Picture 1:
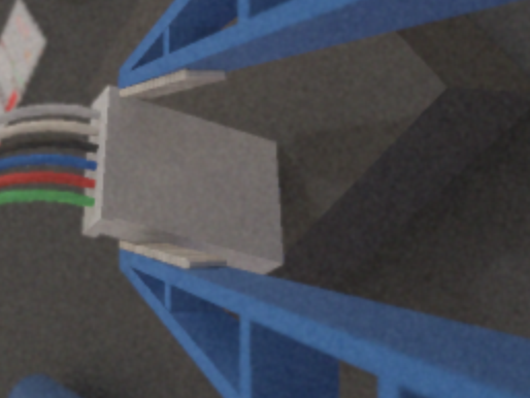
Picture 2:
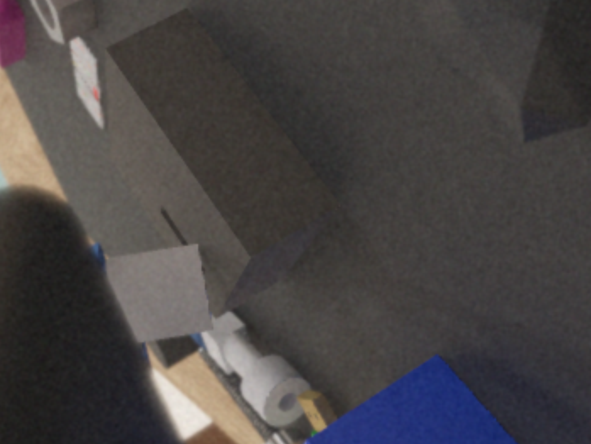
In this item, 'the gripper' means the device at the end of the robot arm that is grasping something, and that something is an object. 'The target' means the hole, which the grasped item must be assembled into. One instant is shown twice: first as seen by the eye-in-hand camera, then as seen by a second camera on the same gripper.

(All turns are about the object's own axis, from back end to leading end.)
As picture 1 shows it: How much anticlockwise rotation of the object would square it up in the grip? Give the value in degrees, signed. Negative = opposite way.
-26.6
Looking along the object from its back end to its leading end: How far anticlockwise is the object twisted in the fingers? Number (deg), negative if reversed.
26.6
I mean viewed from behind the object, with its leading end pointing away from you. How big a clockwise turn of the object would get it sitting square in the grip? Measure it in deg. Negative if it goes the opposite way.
26.6
